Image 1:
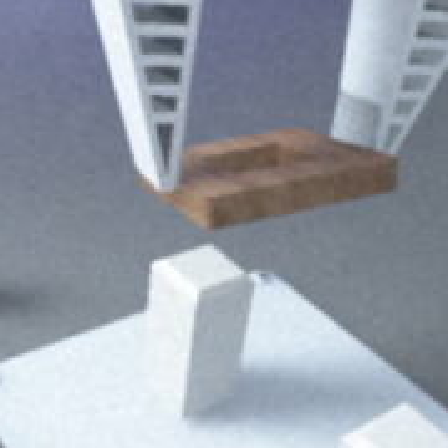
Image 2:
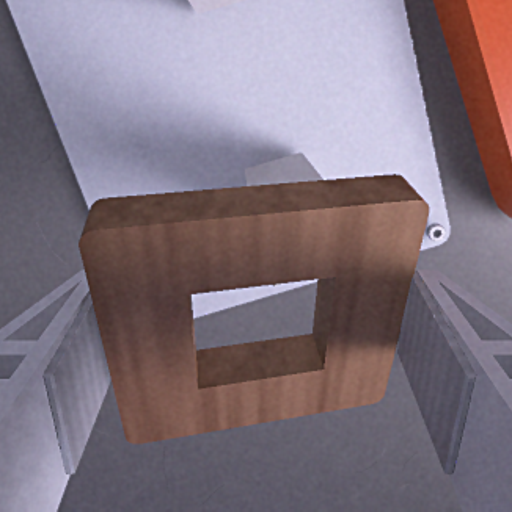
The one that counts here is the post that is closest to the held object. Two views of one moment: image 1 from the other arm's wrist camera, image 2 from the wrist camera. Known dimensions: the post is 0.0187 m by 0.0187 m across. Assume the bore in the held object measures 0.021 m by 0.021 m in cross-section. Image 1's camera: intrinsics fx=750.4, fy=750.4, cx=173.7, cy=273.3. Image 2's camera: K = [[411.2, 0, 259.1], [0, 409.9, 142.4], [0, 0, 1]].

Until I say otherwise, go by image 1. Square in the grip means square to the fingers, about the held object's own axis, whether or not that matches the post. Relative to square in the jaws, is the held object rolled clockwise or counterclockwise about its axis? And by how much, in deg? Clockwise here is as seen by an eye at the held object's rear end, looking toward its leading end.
Clockwise, 1 degree
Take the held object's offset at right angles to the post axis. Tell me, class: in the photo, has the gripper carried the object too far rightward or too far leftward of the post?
It has carried it too far rightward.
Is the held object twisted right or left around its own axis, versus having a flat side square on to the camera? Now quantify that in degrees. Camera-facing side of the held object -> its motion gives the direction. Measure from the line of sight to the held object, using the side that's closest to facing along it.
Right, 25 degrees
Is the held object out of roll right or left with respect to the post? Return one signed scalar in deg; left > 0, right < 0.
15
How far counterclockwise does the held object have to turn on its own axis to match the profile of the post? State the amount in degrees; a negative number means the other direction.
15
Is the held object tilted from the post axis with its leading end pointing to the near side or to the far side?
Near side
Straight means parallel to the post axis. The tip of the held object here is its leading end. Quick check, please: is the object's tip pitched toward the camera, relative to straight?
Yes
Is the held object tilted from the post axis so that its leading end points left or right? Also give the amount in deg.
Right, 12 degrees
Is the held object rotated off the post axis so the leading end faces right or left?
Right
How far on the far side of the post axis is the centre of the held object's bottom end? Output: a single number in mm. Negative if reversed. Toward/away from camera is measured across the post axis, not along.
5.4
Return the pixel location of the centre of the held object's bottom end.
(259,186)
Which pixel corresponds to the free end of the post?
(204,266)
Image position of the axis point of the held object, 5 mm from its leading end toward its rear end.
(258,166)
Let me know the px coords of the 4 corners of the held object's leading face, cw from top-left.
(139,184), (298,153), (400,189), (207,232)
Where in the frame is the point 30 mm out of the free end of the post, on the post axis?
(218,157)
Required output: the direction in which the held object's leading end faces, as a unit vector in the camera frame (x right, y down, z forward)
[0.10, 0.92, 0.37]
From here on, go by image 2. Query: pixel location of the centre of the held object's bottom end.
(255,299)
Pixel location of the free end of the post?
(303,242)
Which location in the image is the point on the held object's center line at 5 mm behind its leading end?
(260,324)
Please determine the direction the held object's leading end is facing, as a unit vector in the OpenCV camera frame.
[-0.17, -0.45, 0.88]
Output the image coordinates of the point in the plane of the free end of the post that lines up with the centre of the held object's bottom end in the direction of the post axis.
(250,244)
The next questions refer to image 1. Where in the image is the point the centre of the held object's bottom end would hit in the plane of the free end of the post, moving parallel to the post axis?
(247,260)
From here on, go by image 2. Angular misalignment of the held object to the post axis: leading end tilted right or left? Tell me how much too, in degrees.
Left, 2 degrees
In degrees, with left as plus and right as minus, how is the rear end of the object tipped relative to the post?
-2°
